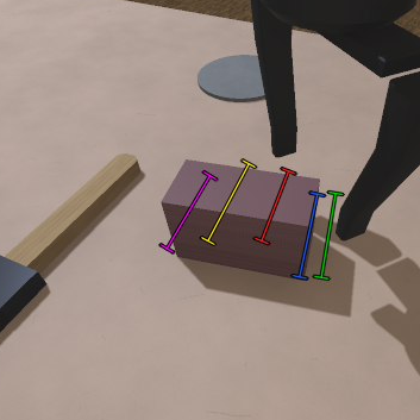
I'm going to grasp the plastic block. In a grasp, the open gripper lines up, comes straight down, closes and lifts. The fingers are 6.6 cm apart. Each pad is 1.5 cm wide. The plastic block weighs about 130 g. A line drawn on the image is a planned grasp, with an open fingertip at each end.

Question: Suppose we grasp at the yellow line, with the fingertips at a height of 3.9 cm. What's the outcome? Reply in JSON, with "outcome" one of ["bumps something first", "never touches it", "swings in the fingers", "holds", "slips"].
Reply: {"outcome": "holds"}
